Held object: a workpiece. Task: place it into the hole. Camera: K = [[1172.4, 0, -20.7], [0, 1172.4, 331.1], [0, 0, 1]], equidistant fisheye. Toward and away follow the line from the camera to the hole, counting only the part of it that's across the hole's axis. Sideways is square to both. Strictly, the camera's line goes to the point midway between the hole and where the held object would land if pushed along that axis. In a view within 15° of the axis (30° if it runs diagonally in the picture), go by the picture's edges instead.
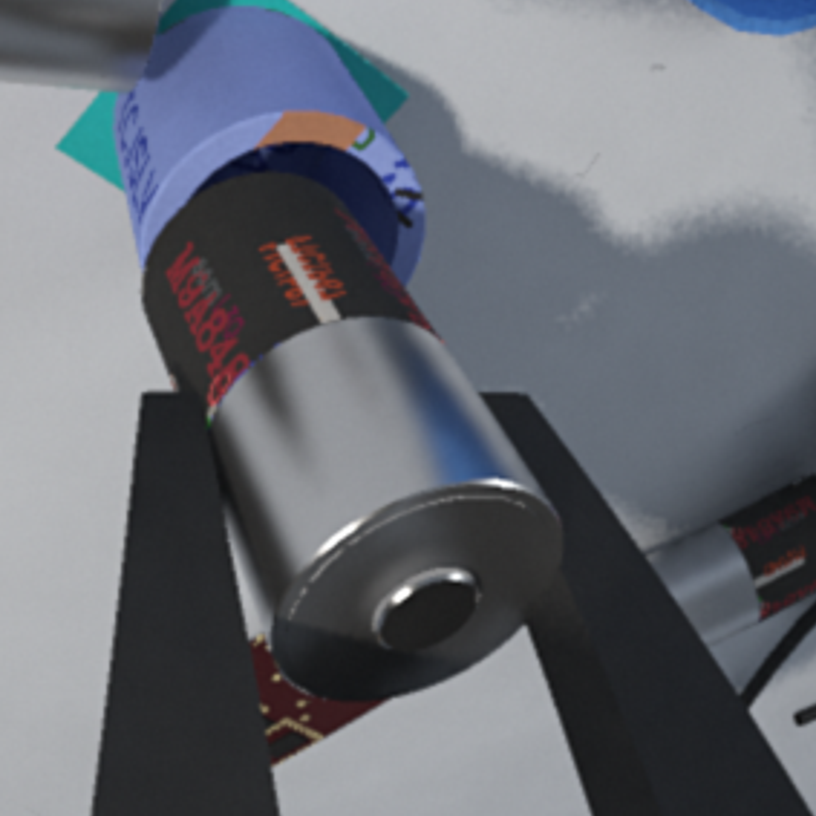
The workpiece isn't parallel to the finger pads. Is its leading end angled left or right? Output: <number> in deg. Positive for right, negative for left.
-7
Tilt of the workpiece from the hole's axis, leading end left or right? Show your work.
Leading end at [252, 273]
50 mm back along its center line: [423, 604]
If it were straight, that would be at [359, 619]
The difference has a component of 65.4 px right
At about 12.38 px/mm, that's 65.4 / 12.38 = 5.3 mm
Its rear end leans asin(5.3 / 50) = 6° that way, so its leading end points left
Answer: Left
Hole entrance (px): [286, 246]
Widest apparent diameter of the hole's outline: 233 px
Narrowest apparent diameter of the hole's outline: 194 px
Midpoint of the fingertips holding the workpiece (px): [333, 416]
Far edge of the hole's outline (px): [316, 333]
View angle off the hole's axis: 35°
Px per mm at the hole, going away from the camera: 7.1
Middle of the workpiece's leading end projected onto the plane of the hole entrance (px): [244, 251]
